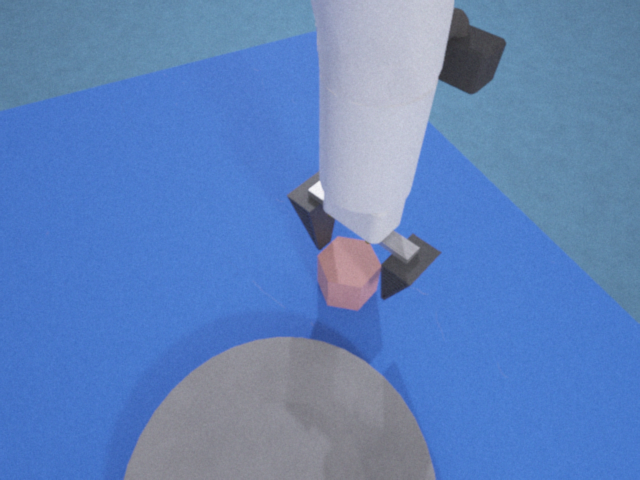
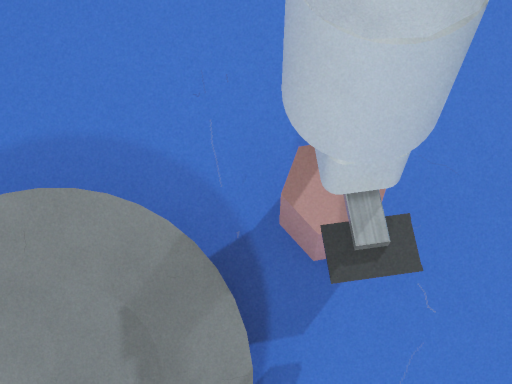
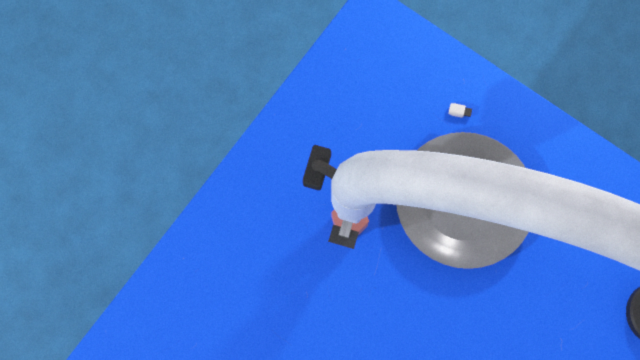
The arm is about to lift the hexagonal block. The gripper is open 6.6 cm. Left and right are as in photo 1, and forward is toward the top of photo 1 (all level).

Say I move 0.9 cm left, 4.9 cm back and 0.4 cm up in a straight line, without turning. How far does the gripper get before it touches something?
About 0.7 cm
